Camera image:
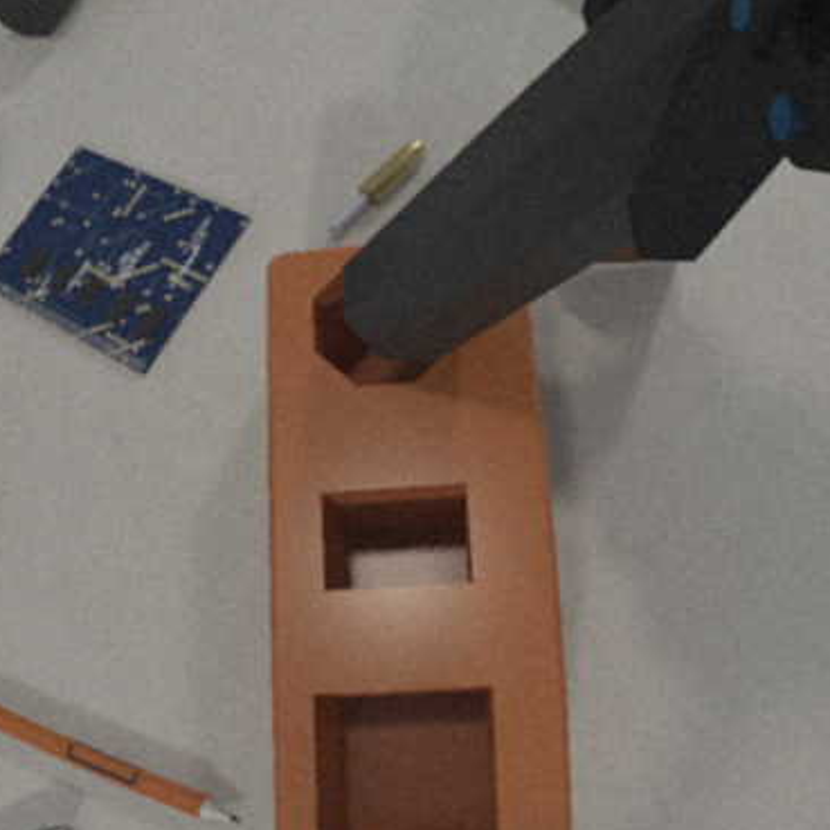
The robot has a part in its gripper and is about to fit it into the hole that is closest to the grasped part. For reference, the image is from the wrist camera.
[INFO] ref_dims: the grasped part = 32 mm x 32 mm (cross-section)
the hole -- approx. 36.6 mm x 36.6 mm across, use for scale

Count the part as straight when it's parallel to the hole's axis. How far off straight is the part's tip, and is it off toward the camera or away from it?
8°, away from the camera
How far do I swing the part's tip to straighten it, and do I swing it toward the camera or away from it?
8°, toward the camera
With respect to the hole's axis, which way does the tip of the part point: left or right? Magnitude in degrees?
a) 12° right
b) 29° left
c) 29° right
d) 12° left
b
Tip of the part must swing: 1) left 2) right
2
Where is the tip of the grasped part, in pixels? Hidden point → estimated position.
(399, 303)
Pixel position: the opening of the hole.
(383, 318)
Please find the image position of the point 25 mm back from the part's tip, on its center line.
(449, 264)
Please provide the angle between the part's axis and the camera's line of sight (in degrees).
35
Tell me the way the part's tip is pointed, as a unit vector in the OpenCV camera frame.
[-0.36, 0.21, 0.91]
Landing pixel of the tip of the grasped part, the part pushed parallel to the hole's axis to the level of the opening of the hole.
(402, 317)
